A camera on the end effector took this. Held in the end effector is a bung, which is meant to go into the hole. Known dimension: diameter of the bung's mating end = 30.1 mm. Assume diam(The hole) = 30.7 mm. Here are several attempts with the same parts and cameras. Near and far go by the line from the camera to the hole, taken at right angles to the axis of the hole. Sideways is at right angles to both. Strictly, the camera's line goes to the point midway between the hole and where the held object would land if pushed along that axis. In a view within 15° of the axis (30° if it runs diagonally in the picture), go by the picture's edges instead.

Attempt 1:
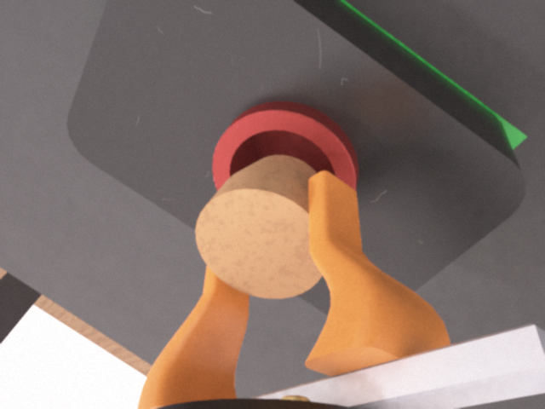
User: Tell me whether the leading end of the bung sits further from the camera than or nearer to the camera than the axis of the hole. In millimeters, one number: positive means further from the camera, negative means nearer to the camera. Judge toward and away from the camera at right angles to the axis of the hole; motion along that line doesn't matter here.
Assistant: 1

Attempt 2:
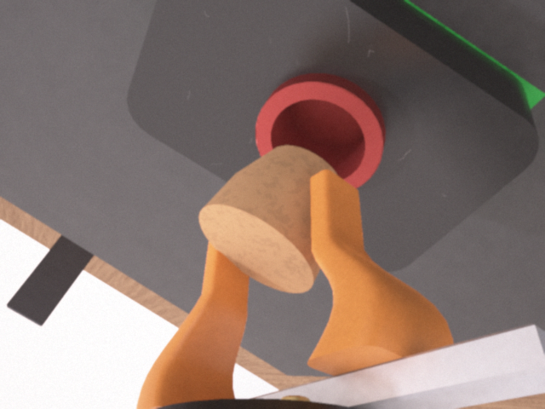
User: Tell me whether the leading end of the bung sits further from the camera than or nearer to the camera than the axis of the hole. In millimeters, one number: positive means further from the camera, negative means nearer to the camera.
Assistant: -6

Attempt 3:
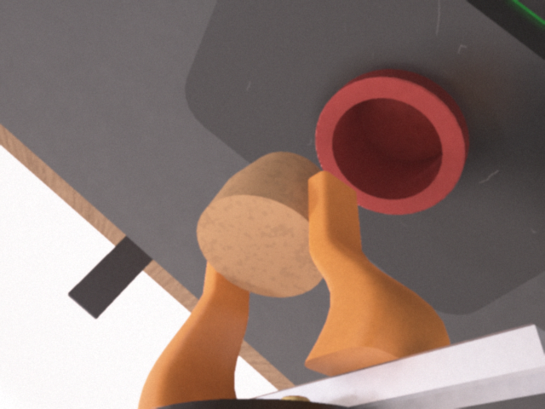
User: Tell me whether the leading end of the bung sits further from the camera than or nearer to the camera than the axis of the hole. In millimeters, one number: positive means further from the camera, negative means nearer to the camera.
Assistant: 17

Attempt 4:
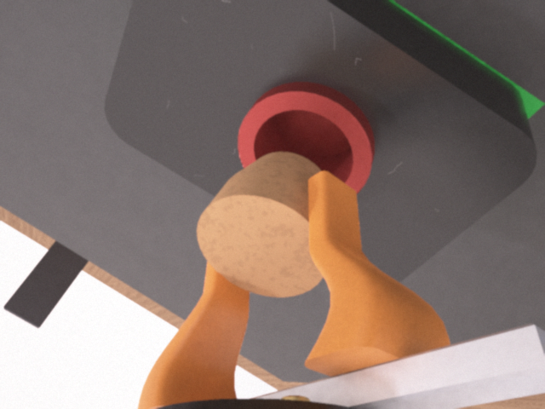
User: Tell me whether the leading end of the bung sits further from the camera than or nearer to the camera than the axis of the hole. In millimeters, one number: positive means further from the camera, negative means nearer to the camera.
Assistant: 0

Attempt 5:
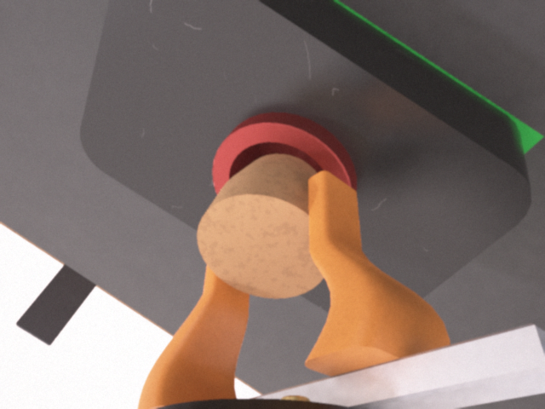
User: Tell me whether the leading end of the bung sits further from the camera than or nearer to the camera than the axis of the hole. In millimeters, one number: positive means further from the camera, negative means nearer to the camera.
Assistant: -2
